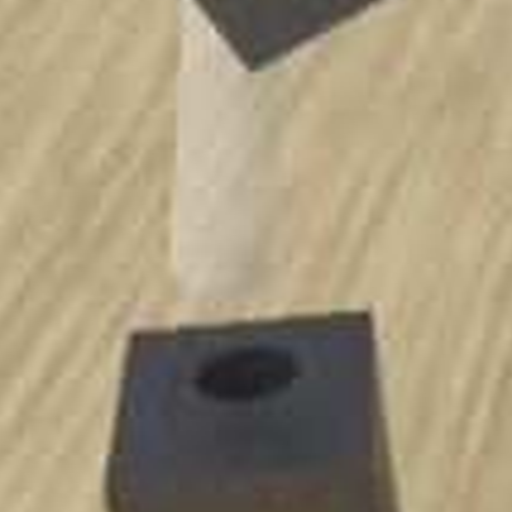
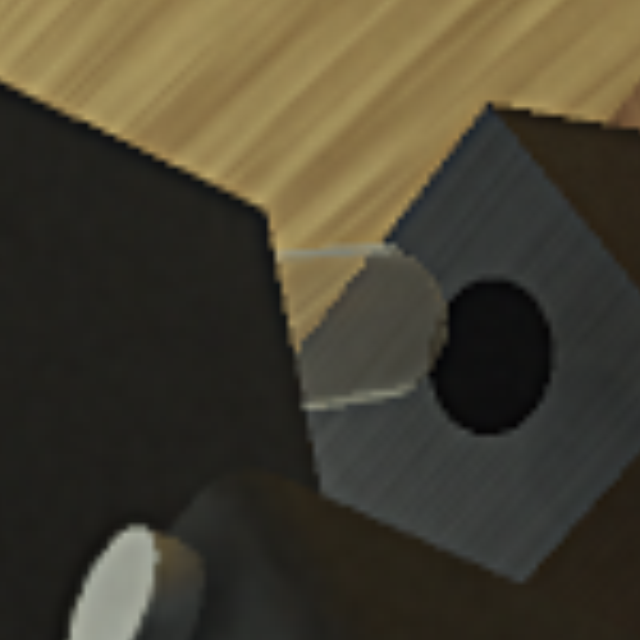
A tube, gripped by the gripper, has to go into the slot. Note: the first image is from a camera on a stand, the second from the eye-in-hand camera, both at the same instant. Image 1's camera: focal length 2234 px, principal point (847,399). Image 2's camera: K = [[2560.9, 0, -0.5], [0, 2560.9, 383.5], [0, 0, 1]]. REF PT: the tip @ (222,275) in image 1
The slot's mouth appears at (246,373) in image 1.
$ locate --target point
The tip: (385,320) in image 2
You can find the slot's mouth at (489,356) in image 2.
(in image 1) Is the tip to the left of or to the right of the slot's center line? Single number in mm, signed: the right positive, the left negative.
-0.7

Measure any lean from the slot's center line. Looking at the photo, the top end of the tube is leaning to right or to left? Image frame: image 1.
right

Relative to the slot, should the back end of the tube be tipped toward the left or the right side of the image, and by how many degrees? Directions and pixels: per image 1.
Toward the left side, 11.3 degrees

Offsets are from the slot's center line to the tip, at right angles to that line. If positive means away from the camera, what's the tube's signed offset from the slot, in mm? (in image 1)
+1.5 mm

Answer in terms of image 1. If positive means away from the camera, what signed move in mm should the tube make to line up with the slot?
-1.5 mm
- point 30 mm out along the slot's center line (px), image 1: (196,78)
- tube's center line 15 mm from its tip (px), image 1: (231,124)
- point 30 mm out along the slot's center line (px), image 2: (123,328)
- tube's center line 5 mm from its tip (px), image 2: (337,326)
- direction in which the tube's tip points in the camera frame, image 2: [0.66, -0.08, 0.75]
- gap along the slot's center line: 9.9 mm
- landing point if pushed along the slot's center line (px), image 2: (495,330)
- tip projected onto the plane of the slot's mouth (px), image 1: (237,366)
